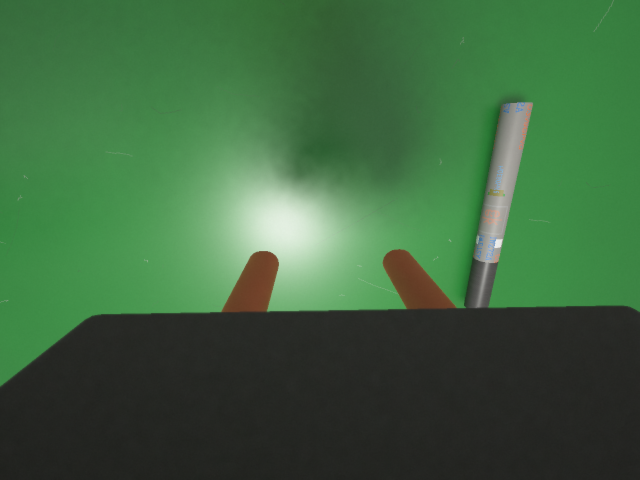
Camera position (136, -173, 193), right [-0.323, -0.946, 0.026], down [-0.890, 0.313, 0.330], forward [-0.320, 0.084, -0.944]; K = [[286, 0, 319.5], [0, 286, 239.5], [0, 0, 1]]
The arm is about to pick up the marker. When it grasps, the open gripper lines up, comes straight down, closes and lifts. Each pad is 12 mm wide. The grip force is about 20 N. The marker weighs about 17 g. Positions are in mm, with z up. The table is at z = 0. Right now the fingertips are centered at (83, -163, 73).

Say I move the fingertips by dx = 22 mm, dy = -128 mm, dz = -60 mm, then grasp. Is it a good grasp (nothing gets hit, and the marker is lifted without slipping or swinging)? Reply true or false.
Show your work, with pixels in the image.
Open fingertips: (478, 122) and (556, 122)
Their height above the table: 13 mm
Way in: clear.
The fingers overlap it by 3 mm from their tips.
They meet a corner or a slope.
That's too steep for friction to hold.
Answer: false
